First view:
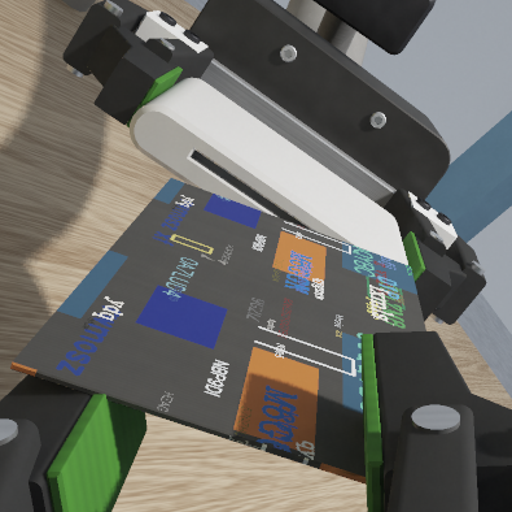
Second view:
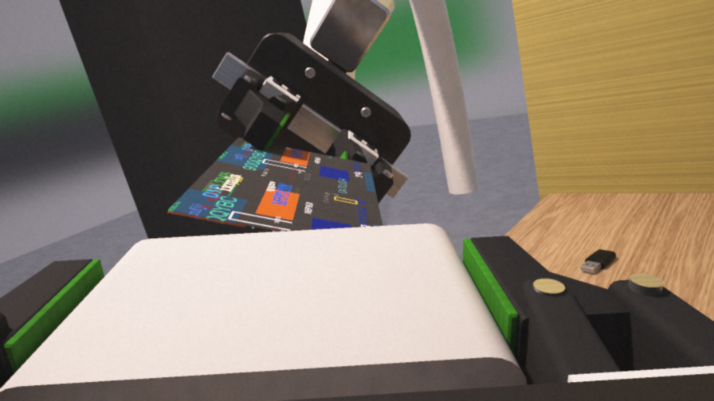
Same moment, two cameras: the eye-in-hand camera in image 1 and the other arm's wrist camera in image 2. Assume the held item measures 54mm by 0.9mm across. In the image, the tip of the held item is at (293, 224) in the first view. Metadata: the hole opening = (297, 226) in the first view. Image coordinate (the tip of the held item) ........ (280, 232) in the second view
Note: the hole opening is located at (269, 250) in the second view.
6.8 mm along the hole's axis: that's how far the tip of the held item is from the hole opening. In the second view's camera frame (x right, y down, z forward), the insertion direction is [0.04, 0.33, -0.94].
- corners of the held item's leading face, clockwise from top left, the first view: (177, 179), (404, 263), (403, 267), (176, 183)
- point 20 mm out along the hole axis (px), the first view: (294, 255)
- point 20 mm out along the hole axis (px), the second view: (278, 219)
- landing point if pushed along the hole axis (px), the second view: (277, 244)
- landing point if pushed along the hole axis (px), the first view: (294, 215)
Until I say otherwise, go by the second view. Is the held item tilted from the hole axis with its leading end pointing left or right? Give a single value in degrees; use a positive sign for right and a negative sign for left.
-1
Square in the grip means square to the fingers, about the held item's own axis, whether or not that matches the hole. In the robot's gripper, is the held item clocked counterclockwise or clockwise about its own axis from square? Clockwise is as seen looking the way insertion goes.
clockwise
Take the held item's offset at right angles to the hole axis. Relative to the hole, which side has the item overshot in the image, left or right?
Right
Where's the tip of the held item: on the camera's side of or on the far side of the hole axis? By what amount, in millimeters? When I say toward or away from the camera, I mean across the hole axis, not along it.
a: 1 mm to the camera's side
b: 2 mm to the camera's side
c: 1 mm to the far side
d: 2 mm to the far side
b
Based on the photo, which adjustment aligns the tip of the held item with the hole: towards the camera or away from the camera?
away
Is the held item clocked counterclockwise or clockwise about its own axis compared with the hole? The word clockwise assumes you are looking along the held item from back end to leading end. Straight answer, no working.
counterclockwise
